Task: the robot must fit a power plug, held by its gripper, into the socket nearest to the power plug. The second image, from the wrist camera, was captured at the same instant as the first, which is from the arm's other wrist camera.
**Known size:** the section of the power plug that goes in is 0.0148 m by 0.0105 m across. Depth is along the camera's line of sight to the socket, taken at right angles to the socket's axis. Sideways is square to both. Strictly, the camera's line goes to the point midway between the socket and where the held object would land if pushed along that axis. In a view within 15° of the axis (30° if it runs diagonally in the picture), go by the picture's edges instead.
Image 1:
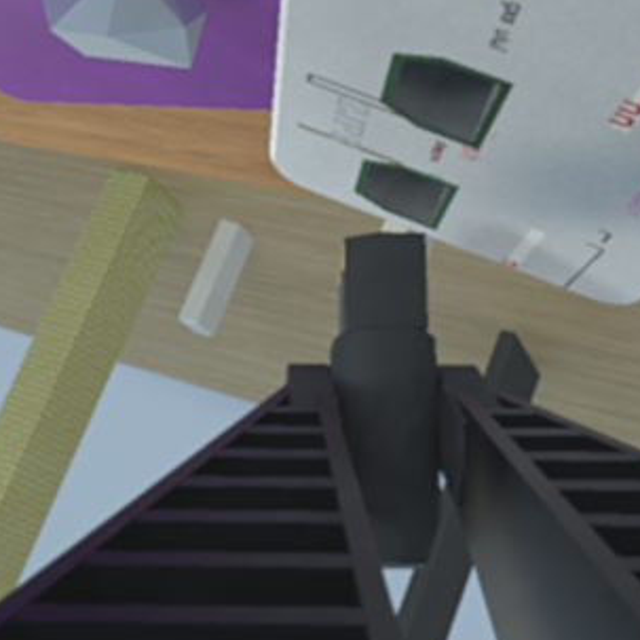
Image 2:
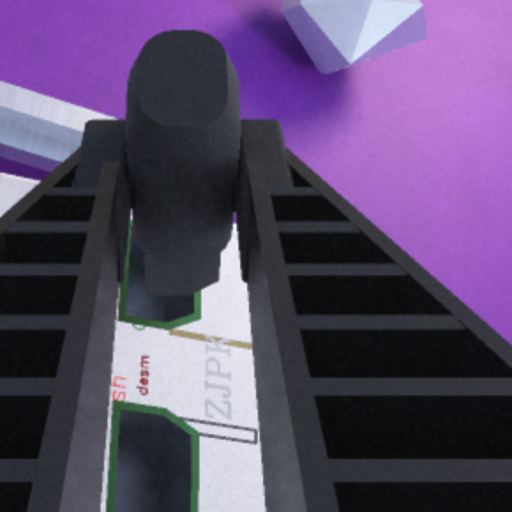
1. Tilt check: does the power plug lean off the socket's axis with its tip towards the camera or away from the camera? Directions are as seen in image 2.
away
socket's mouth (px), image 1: (402, 192)
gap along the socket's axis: 9.0 mm
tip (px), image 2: (183, 249)
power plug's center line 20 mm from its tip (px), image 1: (382, 393)
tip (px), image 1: (379, 249)
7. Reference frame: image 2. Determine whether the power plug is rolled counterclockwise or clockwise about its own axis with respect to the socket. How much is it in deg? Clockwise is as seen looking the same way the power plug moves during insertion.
1° counterclockwise
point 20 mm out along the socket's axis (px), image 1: (351, 322)
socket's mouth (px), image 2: (161, 275)
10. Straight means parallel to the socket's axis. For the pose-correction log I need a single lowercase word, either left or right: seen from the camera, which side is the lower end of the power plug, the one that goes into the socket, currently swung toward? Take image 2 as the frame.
right
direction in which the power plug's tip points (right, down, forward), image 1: [0.01, -0.97, 0.25]
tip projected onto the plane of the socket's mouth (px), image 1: (402, 192)
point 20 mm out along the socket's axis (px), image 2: (211, 215)
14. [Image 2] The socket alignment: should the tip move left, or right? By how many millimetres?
0.0 mm
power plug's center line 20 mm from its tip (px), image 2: (183, 179)
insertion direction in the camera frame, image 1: [0.38, -0.90, 0.22]
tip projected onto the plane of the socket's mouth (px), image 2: (161, 275)
